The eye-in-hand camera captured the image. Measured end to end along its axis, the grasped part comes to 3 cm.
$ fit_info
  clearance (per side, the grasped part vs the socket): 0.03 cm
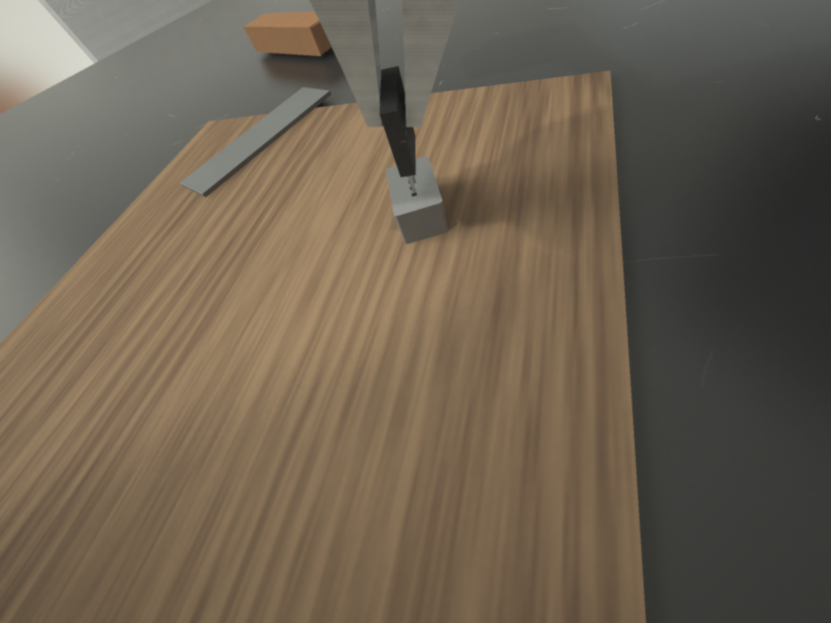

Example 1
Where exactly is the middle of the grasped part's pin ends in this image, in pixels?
(414, 177)

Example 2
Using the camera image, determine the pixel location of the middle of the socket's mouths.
(411, 184)

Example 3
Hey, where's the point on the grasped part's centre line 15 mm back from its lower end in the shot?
(403, 139)

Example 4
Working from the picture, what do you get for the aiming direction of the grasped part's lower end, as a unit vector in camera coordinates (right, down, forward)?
[0.20, 0.35, 0.92]

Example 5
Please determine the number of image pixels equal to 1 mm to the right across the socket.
3.1

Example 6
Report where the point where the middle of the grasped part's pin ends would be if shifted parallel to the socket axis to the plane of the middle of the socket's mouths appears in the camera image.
(416, 184)

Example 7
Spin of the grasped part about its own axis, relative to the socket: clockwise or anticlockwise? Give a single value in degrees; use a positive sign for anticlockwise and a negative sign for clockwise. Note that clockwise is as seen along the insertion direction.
-11

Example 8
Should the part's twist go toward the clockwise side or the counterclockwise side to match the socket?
counterclockwise

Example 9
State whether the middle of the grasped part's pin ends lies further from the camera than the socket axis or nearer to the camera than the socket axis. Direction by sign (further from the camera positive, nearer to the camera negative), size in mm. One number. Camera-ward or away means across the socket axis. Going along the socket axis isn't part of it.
-0.6

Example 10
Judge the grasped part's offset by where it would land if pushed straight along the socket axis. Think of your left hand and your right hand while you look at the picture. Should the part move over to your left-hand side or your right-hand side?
It should move over to the left-hand side.

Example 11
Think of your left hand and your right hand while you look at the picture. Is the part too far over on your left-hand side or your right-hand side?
It's too far over on the right-hand side.

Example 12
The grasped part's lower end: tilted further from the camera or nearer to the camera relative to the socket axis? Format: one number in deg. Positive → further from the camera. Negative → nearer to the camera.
+12

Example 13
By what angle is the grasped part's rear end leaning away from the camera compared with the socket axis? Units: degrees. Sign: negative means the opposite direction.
-12
